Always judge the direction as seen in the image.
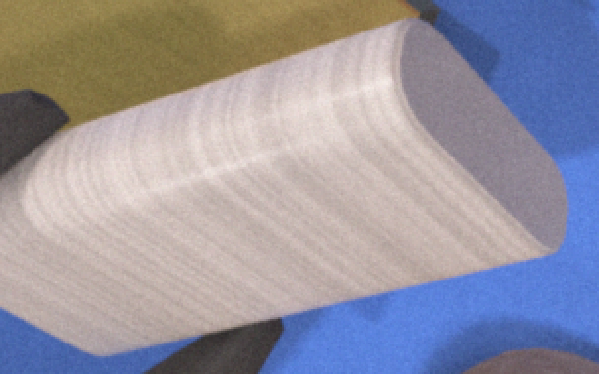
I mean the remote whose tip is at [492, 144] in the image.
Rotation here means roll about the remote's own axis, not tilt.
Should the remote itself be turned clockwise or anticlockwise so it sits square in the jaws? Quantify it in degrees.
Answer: 11.8 degrees clockwise
